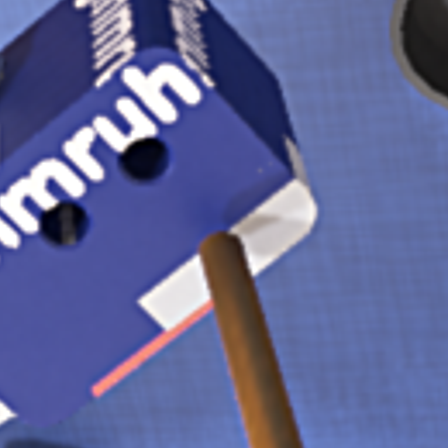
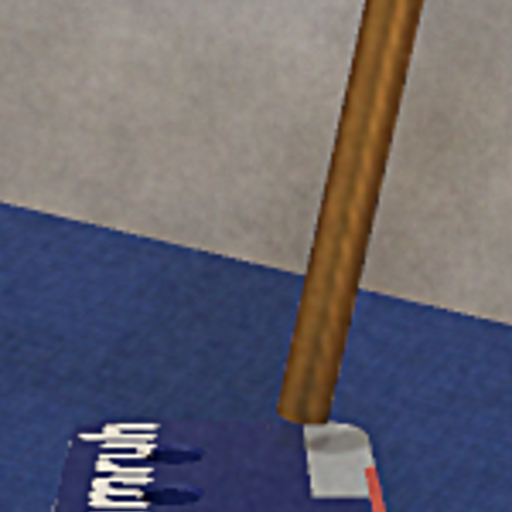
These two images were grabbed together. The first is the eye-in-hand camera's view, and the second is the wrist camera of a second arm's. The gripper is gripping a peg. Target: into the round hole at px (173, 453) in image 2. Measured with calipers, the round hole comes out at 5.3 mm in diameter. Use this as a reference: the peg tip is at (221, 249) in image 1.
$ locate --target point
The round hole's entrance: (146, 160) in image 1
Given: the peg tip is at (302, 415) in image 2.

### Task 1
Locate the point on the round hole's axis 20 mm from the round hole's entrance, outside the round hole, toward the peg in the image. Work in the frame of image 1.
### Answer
(156, 246)
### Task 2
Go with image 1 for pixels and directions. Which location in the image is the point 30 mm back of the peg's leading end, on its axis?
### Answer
(273, 435)
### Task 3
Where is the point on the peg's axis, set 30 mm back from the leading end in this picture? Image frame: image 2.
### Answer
(372, 99)
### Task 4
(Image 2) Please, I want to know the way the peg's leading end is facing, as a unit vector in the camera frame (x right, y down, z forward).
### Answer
[-0.18, 0.92, 0.35]
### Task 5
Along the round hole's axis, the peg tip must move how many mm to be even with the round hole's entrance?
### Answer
3.8 mm
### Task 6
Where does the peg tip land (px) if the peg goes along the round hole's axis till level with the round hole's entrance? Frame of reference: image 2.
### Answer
(301, 454)
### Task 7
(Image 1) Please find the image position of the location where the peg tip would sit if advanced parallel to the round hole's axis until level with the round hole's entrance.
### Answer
(218, 233)
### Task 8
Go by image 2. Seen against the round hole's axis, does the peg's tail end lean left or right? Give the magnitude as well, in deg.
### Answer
right, 10°
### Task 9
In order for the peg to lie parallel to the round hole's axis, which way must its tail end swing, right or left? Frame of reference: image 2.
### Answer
left
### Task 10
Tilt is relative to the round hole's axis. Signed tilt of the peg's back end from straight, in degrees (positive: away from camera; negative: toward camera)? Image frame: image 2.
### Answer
-2°
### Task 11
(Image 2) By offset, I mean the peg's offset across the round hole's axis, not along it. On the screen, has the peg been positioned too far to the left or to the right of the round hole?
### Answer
It has been positioned too far to the right.
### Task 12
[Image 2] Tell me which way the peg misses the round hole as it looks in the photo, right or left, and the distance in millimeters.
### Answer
Right, 11.9 millimeters
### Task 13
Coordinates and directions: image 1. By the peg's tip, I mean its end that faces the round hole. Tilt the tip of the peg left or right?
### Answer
Right
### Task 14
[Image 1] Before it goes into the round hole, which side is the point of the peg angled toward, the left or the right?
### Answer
It's angled toward the left.
